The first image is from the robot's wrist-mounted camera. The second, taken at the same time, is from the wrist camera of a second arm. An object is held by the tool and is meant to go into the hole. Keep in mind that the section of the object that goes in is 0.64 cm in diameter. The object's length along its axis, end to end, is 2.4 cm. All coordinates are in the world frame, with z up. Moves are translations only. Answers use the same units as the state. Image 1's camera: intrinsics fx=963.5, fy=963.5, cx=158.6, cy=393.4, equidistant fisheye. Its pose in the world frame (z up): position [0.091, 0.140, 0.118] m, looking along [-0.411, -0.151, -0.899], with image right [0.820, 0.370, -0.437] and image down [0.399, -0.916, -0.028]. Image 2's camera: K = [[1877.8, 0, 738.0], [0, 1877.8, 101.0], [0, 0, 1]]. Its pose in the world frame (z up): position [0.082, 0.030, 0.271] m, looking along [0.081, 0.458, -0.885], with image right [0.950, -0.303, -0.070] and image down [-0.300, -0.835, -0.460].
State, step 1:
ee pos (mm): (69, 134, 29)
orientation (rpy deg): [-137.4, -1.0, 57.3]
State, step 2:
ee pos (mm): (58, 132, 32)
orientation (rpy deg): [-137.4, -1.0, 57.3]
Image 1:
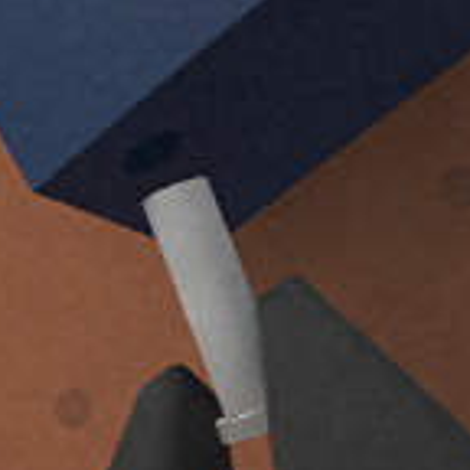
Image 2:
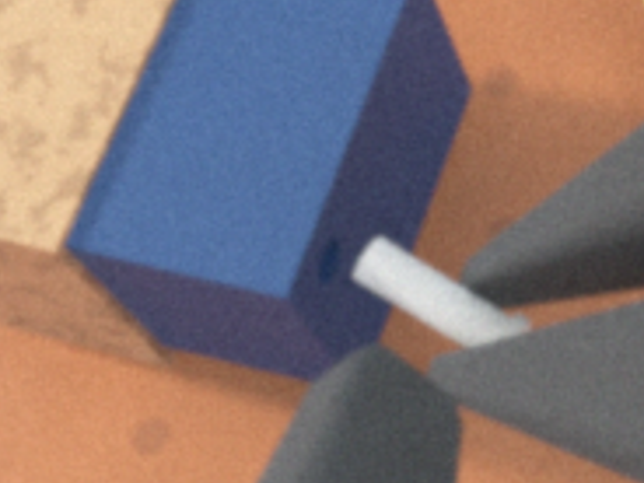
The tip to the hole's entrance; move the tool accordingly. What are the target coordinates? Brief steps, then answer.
Now at (58, 132, 32)
Move by (-6, 3, -3)
x: 58 - 6 = 52
y: 132 + 3 = 135
z: 32 - 3 = 29
Answer: (52, 135, 29)
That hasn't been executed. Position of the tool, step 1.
(69, 134, 29)
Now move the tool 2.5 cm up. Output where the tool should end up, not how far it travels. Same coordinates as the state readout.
(58, 132, 57)
